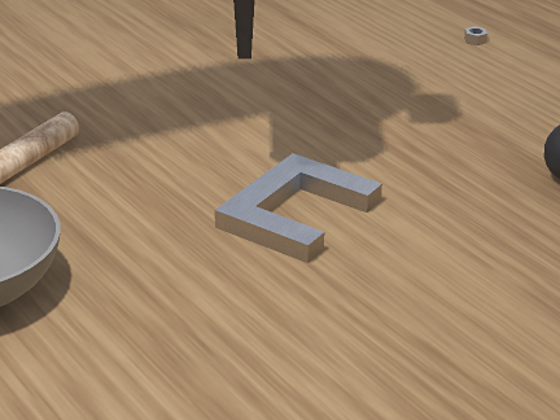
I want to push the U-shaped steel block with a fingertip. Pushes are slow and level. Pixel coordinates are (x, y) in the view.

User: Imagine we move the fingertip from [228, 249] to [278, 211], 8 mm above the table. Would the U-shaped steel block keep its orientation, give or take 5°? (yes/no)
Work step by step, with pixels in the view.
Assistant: In the view, it goes mostly right.
The center of mass is at [290, 202].
The push's line passes through the center of mass.
Pushing right, through the center of mass, slides it with almost no turn.
Answer: yes
